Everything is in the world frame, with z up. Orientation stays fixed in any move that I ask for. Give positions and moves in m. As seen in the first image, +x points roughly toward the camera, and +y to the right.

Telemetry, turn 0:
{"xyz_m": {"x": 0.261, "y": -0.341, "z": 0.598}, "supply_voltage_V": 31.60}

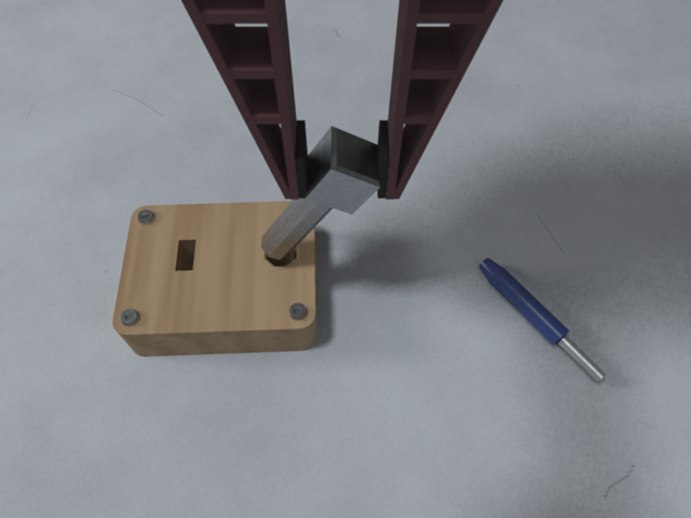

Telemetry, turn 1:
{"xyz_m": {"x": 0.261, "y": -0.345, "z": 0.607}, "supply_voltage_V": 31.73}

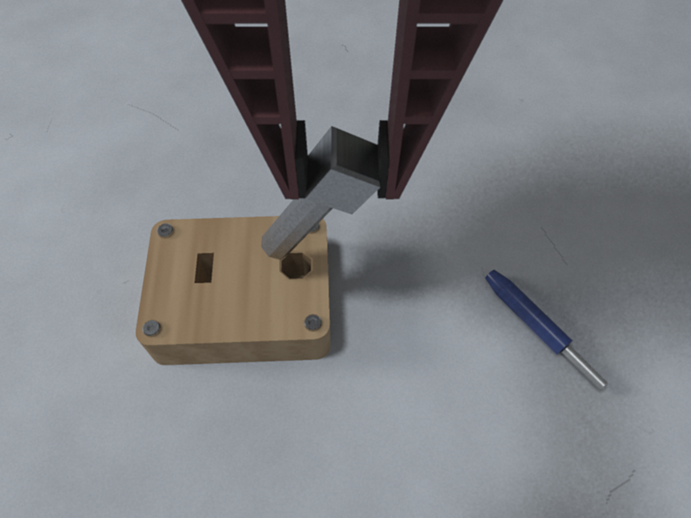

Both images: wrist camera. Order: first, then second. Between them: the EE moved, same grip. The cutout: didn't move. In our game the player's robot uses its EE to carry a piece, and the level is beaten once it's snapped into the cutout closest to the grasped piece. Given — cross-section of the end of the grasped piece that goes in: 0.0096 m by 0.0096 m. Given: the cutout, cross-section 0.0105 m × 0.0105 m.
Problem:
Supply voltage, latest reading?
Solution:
31.73 V
